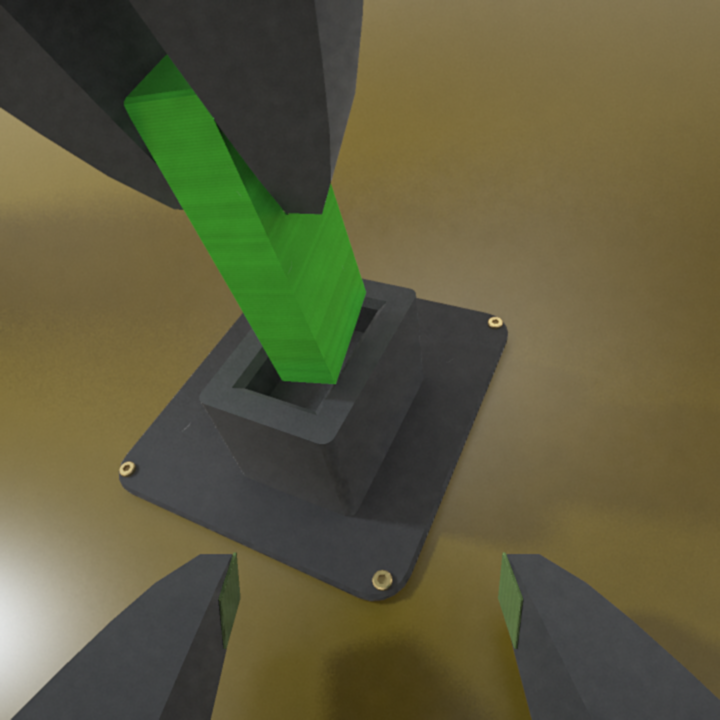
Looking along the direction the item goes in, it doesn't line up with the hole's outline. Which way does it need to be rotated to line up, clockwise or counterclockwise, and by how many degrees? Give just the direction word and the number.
clockwise 11

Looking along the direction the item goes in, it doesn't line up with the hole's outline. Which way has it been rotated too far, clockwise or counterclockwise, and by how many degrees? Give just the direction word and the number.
counterclockwise 11

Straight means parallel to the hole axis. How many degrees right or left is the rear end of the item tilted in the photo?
6° left.

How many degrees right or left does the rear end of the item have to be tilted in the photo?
6° right.

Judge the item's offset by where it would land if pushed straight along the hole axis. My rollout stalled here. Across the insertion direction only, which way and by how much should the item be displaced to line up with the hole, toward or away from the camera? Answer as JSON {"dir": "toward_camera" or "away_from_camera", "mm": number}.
{"dir": "away_from_camera", "mm": 6}

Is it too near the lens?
Yes

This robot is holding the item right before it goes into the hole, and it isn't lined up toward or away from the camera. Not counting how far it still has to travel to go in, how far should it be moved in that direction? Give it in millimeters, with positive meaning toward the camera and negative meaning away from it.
-6 mm

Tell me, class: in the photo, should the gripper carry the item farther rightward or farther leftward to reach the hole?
It should carry it farther leftward.

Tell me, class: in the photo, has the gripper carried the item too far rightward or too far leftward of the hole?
It has carried it too far rightward.
